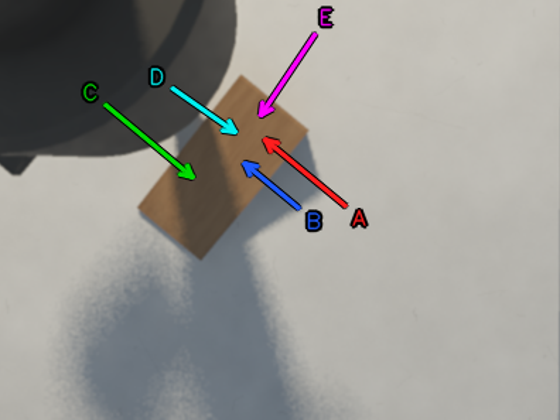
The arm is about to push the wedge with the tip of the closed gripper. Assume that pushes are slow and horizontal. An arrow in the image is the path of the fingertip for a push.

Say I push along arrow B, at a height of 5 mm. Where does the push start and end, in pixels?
From (298, 207) to (244, 163)

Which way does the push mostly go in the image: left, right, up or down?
left

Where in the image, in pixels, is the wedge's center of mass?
(234, 153)

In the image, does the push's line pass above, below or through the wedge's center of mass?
Through it

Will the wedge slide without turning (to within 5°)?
Yes
